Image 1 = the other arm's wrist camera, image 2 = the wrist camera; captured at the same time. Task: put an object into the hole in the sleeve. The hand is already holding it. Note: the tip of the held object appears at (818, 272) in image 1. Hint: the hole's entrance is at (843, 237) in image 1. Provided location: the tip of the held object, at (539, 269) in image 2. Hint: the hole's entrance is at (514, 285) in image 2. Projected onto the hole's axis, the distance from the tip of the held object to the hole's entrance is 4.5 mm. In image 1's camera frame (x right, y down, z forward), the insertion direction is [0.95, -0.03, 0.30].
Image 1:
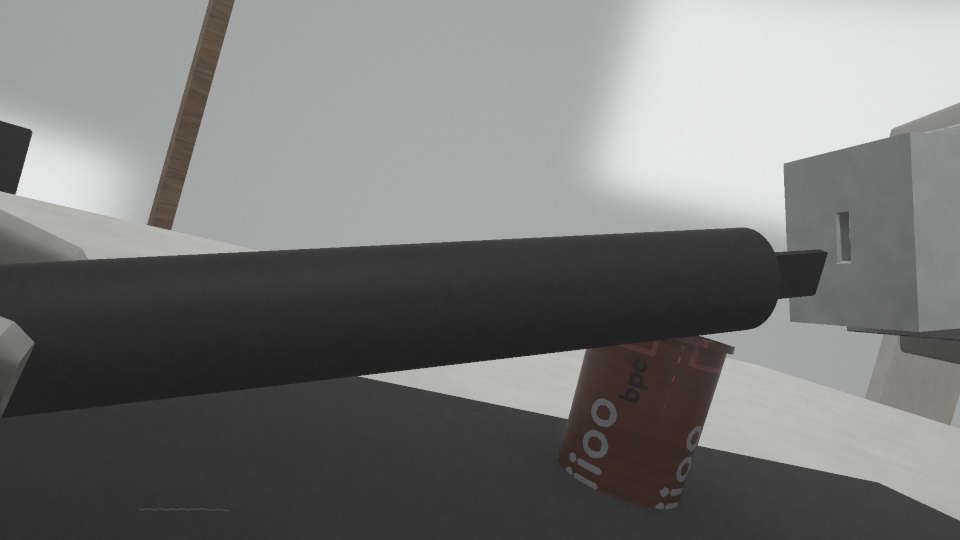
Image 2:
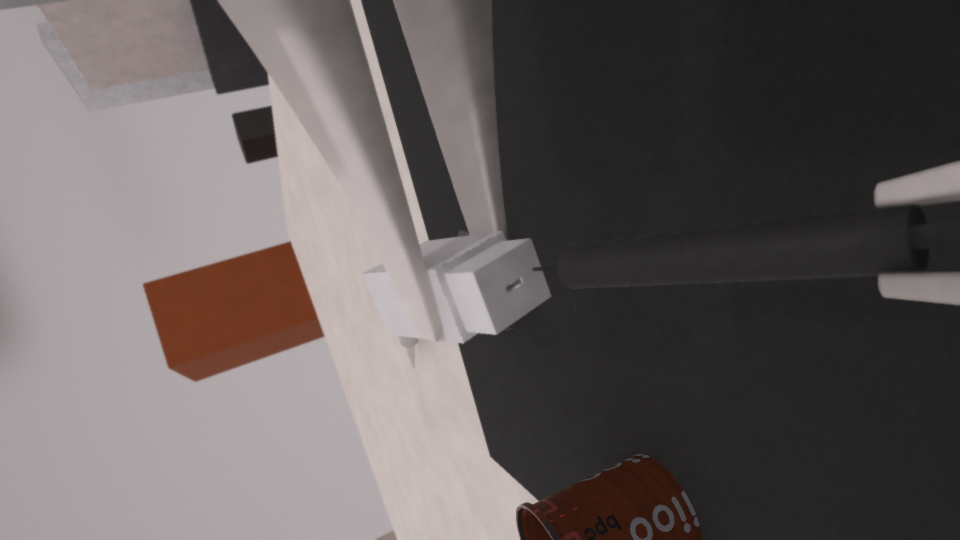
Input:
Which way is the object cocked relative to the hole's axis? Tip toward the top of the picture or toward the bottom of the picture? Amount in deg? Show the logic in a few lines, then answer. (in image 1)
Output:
Tip at (818, 272)
30 mm back along its center line: (440, 304)
If it were straight, that would be at (437, 288)
The difference has a component of 15.1 px toward the bottom of the picture
At about 16.37 px/mm, that's 15.1 / 16.37 = 0.9 mm
Its tail end leans asin(0.9 / 30) = 2° that way, so its tip points toward the top of the picture
Answer: up, 2°

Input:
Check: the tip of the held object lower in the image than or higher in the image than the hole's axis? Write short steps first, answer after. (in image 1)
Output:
Tip at (818, 272), hole at (843, 237)
Gap along the axis ≈ 4.5 mm
Pushed straight in, it lands at (862, 270)
Its miss has a component of 33.3 px toward the bottom of the picture
Scale that way ≈ 12.41 px/mm
Offset = 33.3 / 12.41 = 2.7 mm
Answer: lower

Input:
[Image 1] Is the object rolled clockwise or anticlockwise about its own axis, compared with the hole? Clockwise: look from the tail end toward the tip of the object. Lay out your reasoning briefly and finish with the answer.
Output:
Across its tip, its midline runs from (811, 293) to (825, 250)
Matched to the hole, that would run from (819, 295) to (816, 249)
So it's rolled about 23° clockwise
Answer: clockwise

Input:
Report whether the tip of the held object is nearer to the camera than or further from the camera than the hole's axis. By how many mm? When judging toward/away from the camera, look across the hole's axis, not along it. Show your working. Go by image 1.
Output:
Image 1: tip at (818, 272), hole at (843, 237)
Image 2: tip at (539, 269), hole at (514, 285)
Let g be the gap along the axis, d the offset away from image 1's camera, and s the offset downward in image 1
s ≈ 2.7 mm
In image 1 it looks 1.6 mm out along the axis: 0.65 g + 0.76 d - 0.03 s = 1.6
In image 2 it looks -2.6 mm across the axis (down is positive): 0.92 d - 0.4 s = -2.6
Solving: g = 4.5 mm, d = -1.7 mm
Answer: nearer, 1.7 mm

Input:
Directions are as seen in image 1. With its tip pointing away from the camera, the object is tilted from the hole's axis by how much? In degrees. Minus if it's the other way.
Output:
1
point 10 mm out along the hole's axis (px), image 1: (743, 239)
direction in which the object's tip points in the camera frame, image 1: [0.95, -0.06, 0.31]
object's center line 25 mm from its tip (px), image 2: (672, 258)
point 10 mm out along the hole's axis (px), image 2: (556, 284)
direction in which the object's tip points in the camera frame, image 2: [-0.64, 0.06, 0.77]
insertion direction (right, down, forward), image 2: [-0.62, 0.03, 0.78]
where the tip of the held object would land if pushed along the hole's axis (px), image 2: (521, 270)
